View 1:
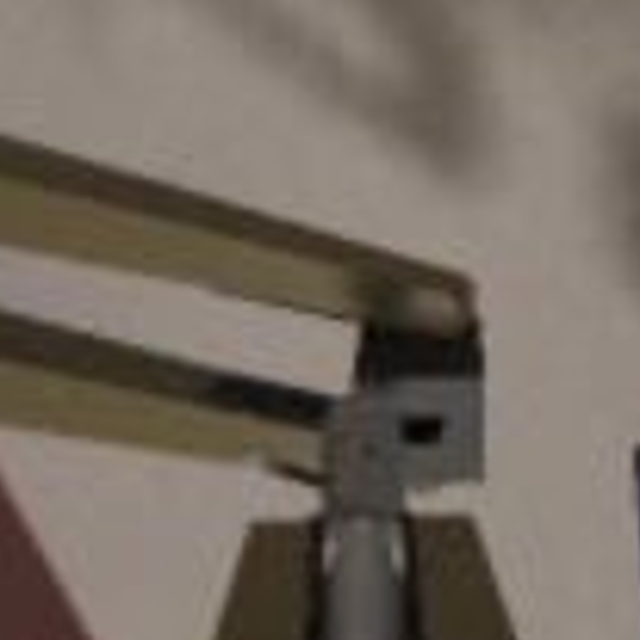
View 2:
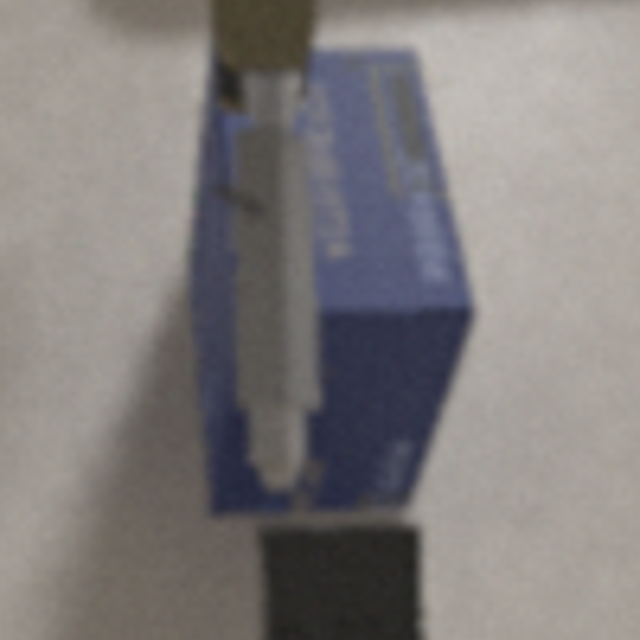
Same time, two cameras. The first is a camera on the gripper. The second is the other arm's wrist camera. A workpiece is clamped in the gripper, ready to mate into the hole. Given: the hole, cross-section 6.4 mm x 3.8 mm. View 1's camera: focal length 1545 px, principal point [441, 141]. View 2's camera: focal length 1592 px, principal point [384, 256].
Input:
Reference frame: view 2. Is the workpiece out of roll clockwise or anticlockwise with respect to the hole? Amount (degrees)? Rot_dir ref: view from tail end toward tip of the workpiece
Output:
Unclear from this view: somewhere between 46° clockwise and 16° clockwise. I'd look again from closer, or from another side.

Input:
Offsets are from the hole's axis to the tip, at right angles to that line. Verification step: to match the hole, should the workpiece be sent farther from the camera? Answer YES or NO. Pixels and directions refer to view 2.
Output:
YES

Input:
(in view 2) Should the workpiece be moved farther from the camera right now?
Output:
Yes

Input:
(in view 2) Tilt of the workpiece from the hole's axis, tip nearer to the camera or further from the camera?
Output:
nearer

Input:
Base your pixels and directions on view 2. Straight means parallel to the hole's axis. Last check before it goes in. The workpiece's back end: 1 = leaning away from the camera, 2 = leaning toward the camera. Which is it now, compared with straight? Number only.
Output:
1
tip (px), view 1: [360, 404]
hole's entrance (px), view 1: [418, 431]
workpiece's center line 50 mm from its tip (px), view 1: [363, 623]
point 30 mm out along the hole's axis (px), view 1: [413, 547]
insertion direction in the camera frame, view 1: [0.00, -0.23, 0.97]
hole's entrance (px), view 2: [335, 526]
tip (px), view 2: [280, 488]
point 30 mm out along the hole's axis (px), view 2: [325, 211]
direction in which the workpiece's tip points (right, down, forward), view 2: [0.03, 0.98, -0.19]
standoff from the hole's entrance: 4 mm
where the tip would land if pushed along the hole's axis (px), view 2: [281, 531]
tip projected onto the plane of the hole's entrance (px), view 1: [362, 392]

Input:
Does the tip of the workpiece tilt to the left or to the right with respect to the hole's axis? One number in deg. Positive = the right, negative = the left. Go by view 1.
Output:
-3

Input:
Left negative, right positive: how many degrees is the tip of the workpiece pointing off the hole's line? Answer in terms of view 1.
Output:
-3°
